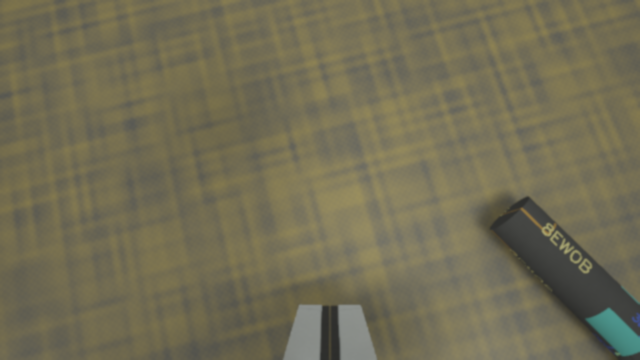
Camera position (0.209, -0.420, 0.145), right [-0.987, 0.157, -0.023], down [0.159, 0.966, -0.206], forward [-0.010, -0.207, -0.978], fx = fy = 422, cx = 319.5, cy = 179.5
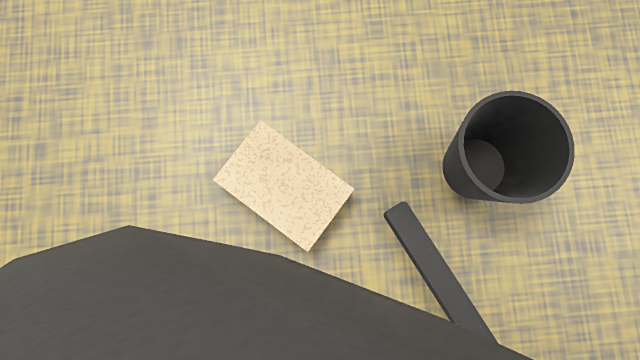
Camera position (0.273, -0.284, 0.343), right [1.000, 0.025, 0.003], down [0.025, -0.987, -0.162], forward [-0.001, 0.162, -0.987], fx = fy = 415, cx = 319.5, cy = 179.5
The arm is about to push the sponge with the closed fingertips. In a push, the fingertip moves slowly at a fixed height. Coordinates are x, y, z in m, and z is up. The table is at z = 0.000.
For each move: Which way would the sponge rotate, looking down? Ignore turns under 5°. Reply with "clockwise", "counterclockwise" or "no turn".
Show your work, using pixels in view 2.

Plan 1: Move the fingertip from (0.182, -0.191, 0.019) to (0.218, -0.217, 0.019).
Center of mass: (284, 186)
Path: (207, 128) to (251, 160)
The line of the push goes through the center of mass.
That leaves almost no lever to turn it.
Answer: no turn
